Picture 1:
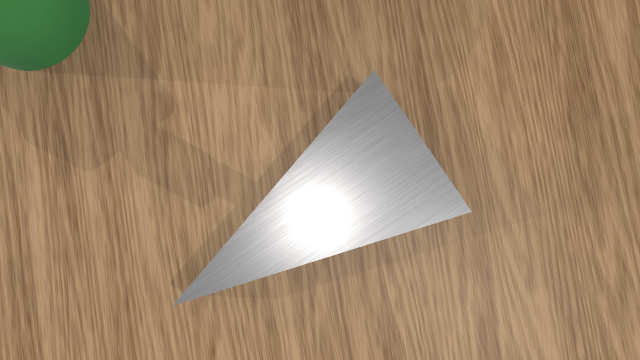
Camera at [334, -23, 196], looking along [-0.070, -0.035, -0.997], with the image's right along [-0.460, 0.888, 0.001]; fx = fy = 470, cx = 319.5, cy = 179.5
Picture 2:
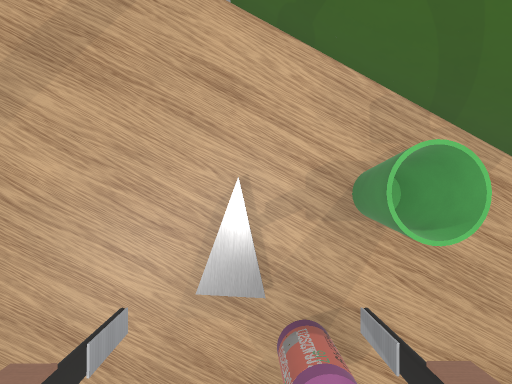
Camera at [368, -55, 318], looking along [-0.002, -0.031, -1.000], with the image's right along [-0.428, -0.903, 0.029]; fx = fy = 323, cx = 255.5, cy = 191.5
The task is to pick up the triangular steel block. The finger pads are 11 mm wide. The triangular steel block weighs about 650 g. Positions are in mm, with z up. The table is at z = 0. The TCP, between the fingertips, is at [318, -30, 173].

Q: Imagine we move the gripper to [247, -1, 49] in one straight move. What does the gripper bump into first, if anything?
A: The bottle
